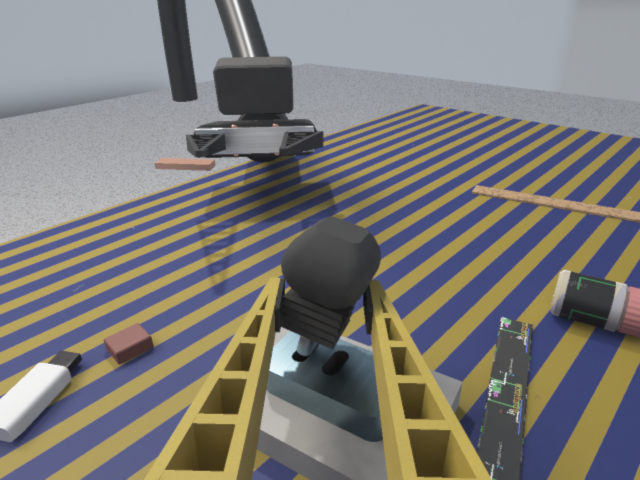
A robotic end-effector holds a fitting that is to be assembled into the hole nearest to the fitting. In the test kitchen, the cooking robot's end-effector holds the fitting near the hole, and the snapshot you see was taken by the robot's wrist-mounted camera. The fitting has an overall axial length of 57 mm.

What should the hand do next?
Swing the fitting's back end 17° to the left and 6° nearer to the camera, pivoting on its tip. Twist it 12° clockwise, as seen from its back end. Shift the fitting 0.9 mm to the left and 1.6 mm further from the camera. Then slide it straight in.

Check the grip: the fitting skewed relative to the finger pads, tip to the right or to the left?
left

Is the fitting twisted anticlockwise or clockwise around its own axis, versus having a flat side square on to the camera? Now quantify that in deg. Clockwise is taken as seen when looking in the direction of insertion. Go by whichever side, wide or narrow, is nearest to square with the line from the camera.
clockwise, 11°

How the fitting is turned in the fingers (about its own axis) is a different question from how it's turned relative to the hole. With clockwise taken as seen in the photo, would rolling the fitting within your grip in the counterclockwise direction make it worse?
No

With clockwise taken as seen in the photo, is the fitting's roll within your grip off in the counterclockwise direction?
No

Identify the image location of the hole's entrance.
[305, 350]

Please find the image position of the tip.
[307, 346]

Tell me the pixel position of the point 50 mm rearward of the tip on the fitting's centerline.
[338, 244]

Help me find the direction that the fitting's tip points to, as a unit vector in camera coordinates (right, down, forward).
[-0.26, 0.89, 0.36]

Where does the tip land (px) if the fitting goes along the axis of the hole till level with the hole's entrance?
[307, 352]
